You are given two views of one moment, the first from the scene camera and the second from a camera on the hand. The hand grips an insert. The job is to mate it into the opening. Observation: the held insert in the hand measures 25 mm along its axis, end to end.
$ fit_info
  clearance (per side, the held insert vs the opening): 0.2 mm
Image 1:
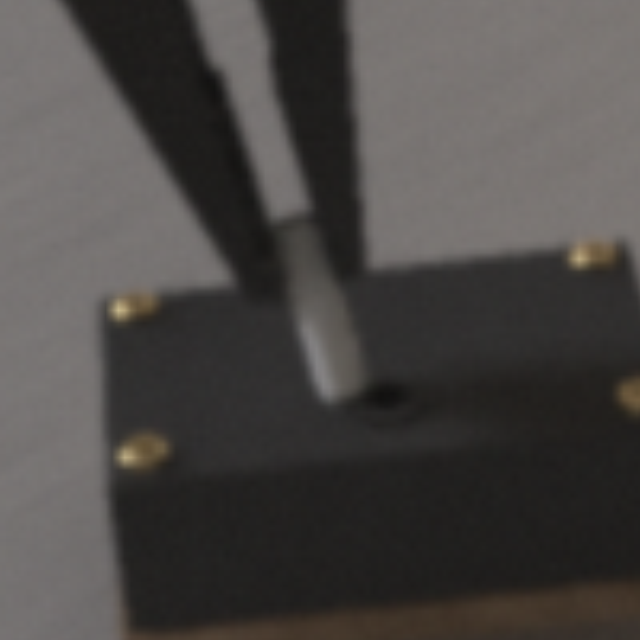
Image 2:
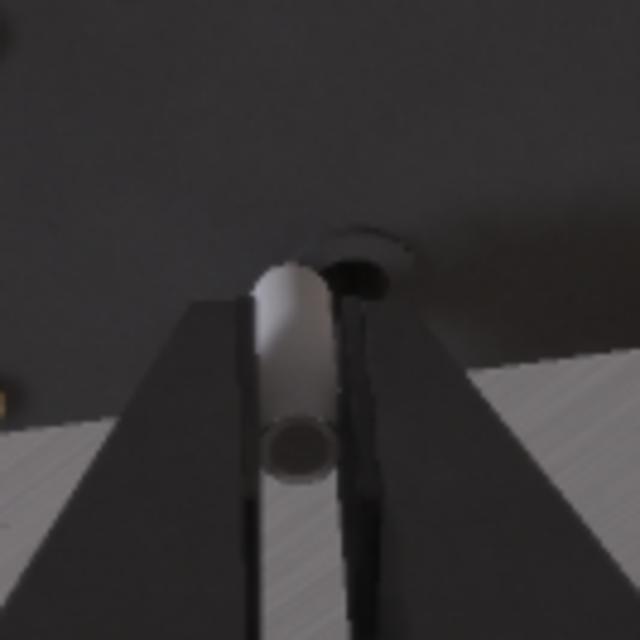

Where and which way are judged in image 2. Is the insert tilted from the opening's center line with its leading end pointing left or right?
Right
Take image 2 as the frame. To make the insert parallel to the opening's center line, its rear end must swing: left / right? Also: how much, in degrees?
Right, 7 degrees
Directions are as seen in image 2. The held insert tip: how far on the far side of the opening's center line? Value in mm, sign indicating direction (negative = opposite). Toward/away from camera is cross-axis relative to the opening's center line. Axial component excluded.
-3
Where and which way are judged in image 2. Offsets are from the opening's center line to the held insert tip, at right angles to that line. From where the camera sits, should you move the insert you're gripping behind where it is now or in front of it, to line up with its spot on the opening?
Behind
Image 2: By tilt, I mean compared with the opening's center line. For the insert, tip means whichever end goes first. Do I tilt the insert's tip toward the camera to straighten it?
Yes.
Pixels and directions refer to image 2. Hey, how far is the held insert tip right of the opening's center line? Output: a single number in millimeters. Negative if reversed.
-5
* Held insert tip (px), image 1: (345, 387)
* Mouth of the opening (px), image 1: (385, 394)
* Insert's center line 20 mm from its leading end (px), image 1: (302, 253)
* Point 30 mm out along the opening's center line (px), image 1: (370, 201)
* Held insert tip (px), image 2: (290, 299)
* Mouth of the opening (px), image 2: (347, 292)
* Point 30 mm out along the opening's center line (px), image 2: (440, 541)
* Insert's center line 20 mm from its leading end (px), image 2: (298, 419)
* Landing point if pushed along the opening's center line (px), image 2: (288, 290)
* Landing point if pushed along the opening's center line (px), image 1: (345, 394)
